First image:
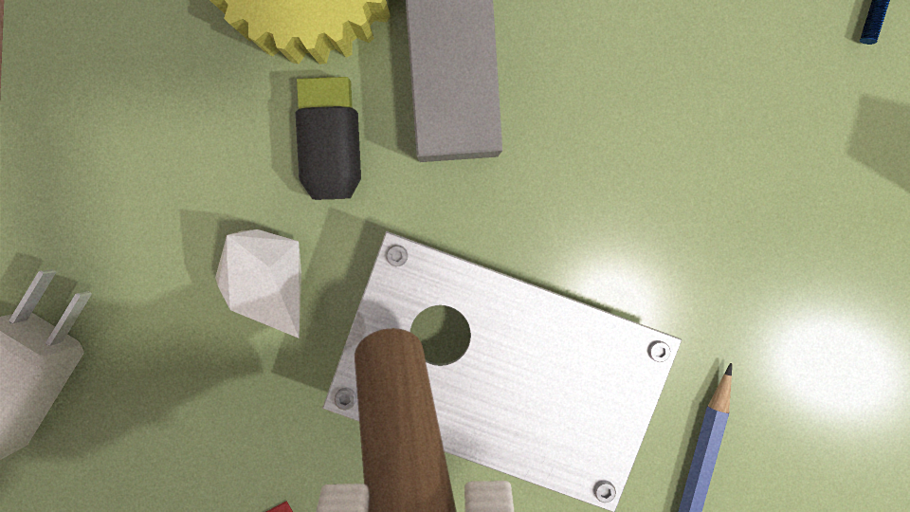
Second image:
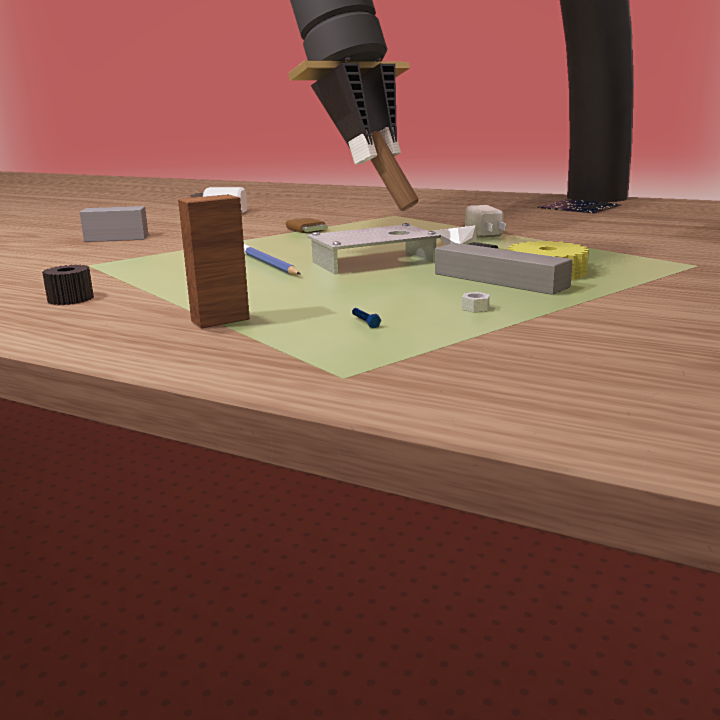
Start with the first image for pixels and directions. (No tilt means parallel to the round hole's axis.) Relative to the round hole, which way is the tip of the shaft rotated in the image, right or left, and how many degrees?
Left, 10 degrees

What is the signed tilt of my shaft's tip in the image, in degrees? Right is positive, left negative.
-10°

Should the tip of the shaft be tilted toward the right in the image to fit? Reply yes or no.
yes

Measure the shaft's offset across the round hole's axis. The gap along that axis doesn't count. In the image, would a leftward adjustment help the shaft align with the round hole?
No

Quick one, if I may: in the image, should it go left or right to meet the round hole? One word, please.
right

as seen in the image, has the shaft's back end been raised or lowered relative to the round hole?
it's been lowered.

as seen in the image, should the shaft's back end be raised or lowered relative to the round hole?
it should be raised.
